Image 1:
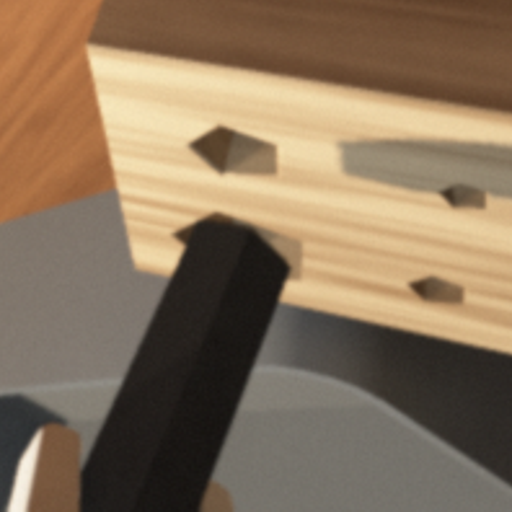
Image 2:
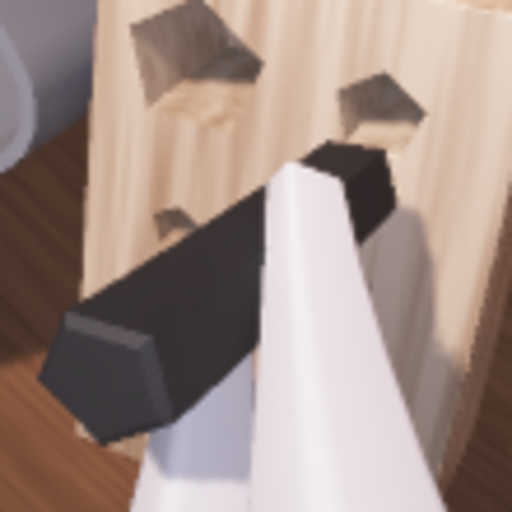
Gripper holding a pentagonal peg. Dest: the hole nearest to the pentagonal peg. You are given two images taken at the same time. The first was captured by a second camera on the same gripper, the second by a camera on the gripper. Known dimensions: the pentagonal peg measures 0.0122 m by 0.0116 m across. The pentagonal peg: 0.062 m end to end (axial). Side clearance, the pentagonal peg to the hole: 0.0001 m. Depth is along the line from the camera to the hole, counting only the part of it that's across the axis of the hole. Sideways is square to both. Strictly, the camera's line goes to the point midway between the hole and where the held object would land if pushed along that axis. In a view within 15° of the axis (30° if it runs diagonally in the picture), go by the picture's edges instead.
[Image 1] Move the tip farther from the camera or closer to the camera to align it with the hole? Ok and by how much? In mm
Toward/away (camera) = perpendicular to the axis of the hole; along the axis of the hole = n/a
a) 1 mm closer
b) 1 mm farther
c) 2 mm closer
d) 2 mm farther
d
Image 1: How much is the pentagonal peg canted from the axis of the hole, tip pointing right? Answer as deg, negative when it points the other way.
11
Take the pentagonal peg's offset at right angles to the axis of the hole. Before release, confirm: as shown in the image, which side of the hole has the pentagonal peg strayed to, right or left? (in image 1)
Right
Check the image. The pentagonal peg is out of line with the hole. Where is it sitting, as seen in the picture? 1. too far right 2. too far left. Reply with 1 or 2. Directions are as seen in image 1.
1
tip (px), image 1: (244, 243)
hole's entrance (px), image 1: (237, 154)
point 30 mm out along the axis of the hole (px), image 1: (187, 392)
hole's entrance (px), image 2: (378, 117)
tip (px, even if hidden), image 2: (355, 181)
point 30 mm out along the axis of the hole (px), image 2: (292, 223)
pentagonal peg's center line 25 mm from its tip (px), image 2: (280, 244)
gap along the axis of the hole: 12 mm
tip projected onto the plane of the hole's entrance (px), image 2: (385, 140)
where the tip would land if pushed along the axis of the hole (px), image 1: (261, 153)
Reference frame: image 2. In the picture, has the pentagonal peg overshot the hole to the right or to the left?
It has overshot to the right.
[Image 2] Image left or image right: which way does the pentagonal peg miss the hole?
Image right
